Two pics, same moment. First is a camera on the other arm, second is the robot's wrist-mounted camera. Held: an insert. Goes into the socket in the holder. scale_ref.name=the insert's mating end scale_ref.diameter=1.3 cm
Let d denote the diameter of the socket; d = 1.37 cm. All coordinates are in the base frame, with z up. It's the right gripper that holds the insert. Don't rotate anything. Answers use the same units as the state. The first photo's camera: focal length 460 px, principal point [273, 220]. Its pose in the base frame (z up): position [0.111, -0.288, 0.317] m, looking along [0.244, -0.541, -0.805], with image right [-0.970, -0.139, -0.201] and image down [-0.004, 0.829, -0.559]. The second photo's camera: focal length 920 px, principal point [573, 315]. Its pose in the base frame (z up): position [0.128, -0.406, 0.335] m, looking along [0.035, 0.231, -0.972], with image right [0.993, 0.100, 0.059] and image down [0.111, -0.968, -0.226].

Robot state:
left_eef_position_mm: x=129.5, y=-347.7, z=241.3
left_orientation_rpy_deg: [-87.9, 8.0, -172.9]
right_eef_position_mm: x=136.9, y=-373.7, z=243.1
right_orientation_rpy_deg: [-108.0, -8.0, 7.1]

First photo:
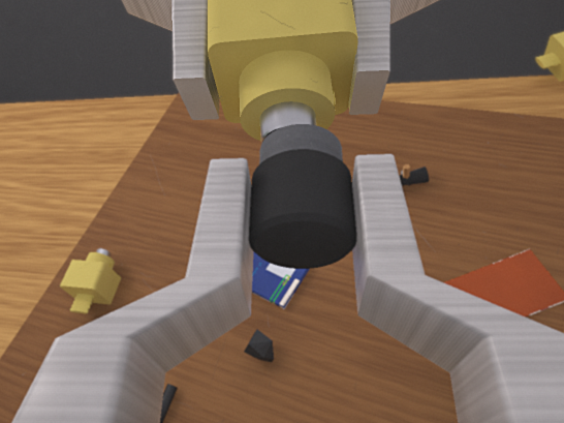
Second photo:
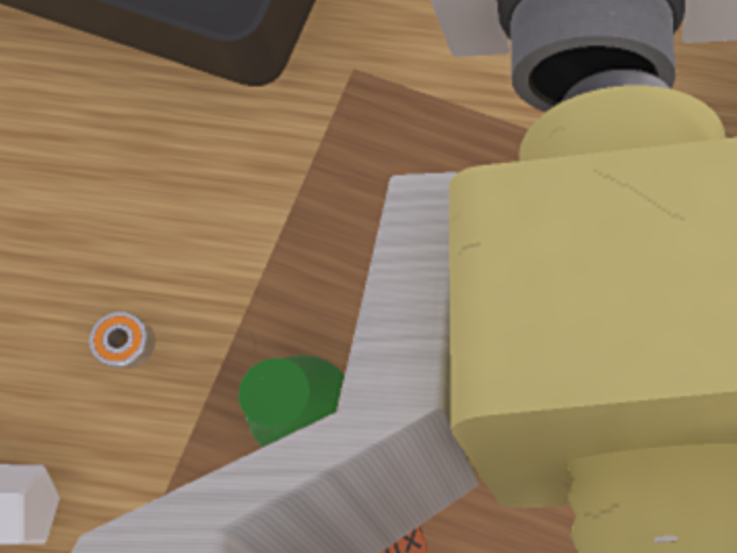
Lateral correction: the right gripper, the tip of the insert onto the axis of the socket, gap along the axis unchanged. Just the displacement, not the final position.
x=-2.4, y=-0.3, z=-0.4
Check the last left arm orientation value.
[-87.9, 8.0, -172.9]
